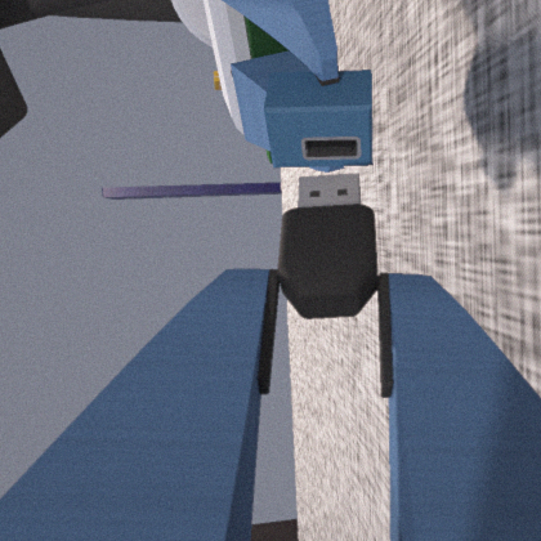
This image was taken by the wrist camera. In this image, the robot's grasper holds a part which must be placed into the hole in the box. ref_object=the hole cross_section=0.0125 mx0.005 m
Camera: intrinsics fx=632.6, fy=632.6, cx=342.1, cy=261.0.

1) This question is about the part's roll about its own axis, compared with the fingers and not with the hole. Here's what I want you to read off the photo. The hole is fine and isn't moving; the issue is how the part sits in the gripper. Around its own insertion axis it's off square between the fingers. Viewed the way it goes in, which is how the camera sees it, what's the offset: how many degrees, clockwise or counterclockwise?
6.7 degrees counterclockwise
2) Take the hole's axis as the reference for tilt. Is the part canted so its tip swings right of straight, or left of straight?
Left
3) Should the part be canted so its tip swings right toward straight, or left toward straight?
Right
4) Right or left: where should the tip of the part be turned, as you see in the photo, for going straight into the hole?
right
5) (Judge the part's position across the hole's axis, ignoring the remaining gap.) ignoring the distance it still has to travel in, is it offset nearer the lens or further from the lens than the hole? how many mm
nearer the lens, 11.1 mm
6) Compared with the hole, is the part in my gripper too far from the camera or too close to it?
It's too close to the camera.
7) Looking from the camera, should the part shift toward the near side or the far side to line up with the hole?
Far side
